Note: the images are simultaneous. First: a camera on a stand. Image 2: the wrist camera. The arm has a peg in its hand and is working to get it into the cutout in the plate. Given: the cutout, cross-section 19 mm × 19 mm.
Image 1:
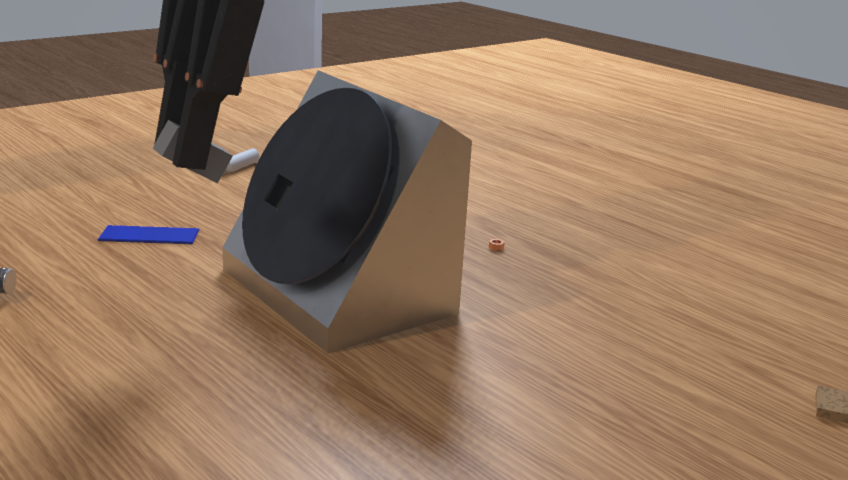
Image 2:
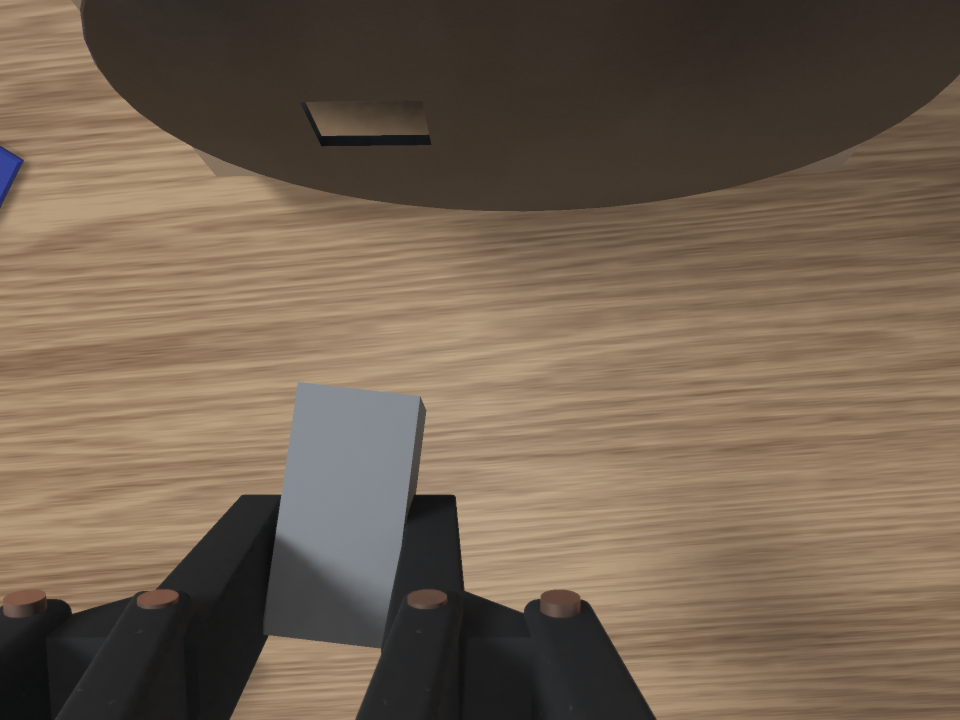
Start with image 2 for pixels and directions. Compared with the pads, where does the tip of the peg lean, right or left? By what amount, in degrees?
Right, 7 deg
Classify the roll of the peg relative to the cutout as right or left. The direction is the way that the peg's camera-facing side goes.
Right
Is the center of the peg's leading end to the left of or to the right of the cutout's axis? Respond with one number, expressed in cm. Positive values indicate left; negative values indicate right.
-0.02
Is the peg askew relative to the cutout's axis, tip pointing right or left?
Right
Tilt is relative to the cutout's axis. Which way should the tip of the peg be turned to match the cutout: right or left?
Left
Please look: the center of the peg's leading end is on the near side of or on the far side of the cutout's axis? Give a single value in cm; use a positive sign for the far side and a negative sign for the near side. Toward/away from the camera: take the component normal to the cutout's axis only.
0.17
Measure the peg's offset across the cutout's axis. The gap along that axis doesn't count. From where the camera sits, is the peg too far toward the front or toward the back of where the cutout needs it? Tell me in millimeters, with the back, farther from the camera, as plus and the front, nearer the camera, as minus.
+1.7 mm
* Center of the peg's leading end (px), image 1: (219, 165)
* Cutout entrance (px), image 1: (278, 191)
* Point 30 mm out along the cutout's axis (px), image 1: (240, 172)
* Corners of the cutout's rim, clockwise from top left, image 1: (278, 173), (293, 182), (278, 209), (263, 200)
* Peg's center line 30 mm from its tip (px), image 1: (175, 143)
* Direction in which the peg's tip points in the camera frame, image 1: [0.71, 0.38, 0.60]
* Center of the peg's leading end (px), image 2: (365, 396)
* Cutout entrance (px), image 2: (368, 124)
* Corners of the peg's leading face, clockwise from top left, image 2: (297, 381), (420, 396), (426, 410), (316, 397)
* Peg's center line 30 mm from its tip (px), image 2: (339, 589)
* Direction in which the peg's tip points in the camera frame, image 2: [0.11, -0.98, 0.16]
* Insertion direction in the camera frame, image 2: [0.00, -0.99, 0.16]
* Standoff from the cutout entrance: 4.45 cm
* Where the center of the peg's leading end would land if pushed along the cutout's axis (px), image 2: (370, 128)
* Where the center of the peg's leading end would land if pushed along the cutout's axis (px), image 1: (277, 193)
